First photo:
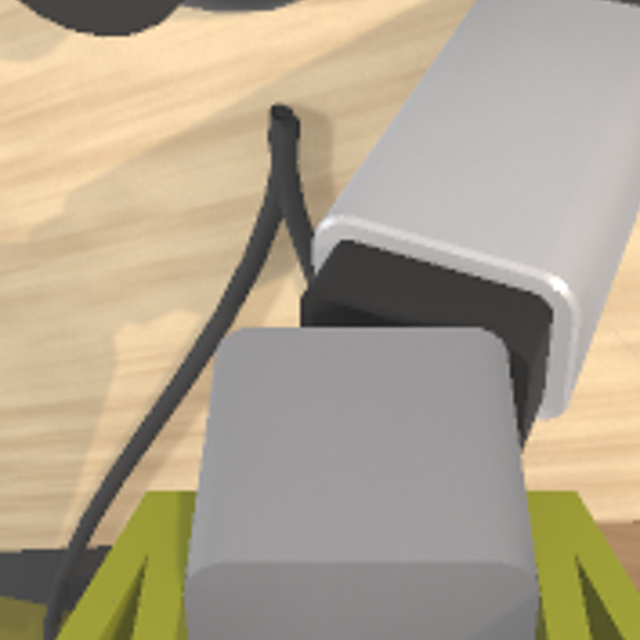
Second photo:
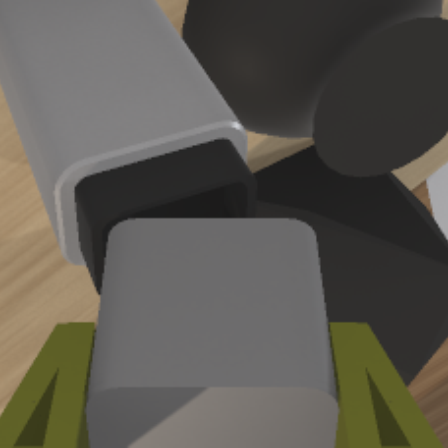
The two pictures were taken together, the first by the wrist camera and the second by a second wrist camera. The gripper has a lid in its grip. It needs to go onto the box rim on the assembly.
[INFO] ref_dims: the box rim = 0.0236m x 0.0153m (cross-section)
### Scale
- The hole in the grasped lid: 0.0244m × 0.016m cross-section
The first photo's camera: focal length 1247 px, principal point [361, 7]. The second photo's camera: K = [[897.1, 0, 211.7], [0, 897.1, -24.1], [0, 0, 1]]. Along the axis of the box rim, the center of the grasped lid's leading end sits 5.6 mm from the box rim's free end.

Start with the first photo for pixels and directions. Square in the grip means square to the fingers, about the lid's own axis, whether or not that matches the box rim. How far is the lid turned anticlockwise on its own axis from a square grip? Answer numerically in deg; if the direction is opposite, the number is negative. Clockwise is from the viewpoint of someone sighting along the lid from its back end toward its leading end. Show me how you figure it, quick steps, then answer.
Across its leading end, its midline runs from [218, 397] to [504, 397]
Square in the fingers, that would run from [218, 397] to [504, 397]
So it's rolled about 0°
Final answer: 0
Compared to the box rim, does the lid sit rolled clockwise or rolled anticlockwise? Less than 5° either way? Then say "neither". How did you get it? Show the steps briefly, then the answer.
Across its leading end, its midline runs from [218, 397] to [504, 397]
Matched to the box rim, that would run from [218, 396] to [504, 397]
So it's rolled about 0°
Final answer: neither
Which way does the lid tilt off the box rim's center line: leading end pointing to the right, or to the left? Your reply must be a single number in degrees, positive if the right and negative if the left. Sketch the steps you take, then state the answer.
Leading end at [361, 397]
20 mm back along its center line: [361, 589]
If it were straight, that would be at [265, 570]
The difference has a component of 93.8 px to the right
At about 12.52 px/mm, that's 93.8 / 12.52 = 7.5 mm
Its back end leans asin(7.5 / 20) = 22° that way, so its leading end points to the left
Final answer: -22
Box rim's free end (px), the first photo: [409, 376]
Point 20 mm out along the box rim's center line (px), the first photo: [324, 539]
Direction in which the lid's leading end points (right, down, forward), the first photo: [0.00, -0.51, 0.86]
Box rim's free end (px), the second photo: [177, 236]
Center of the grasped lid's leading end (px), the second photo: [212, 267]
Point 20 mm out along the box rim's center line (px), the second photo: [238, 354]
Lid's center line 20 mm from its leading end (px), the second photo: [212, 406]
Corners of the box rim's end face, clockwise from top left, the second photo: [89, 221], [257, 170], [254, 249], [97, 301]
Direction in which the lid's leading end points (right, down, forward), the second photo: [0.00, -0.51, 0.86]
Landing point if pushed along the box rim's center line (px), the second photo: [196, 238]
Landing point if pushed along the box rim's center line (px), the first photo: [383, 356]
